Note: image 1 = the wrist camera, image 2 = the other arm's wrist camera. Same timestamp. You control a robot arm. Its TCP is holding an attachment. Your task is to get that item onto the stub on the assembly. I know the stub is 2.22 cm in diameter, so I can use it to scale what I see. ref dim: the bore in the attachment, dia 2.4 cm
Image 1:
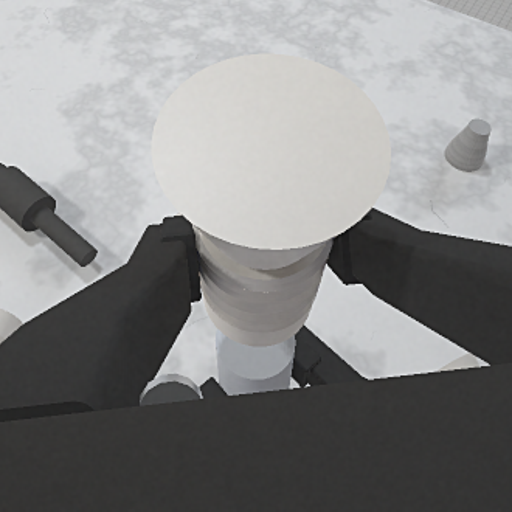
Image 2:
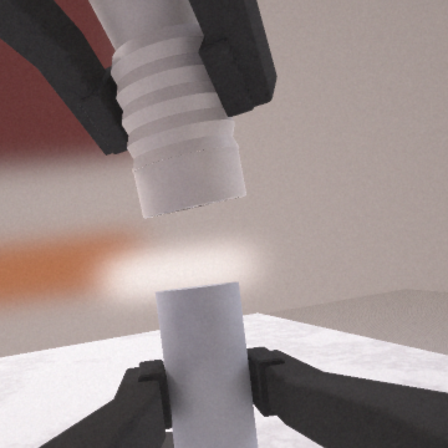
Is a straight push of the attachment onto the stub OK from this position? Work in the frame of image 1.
No. Tilt the attachment's back end 9 deg away from the camera, pivoting on its leading end. Shift the attachment 3 mm towards the camera. Then slide it straight on.
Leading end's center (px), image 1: (257, 291)
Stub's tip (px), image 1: (255, 339)
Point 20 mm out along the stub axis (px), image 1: (255, 304)
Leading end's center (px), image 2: (194, 207)
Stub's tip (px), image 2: (196, 286)
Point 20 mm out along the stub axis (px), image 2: (187, 211)
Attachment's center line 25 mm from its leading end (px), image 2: (175, 111)
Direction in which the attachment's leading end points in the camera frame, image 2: [0.21, 0.96, 0.16]
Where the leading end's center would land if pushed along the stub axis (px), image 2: (203, 285)
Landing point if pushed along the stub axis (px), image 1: (256, 329)
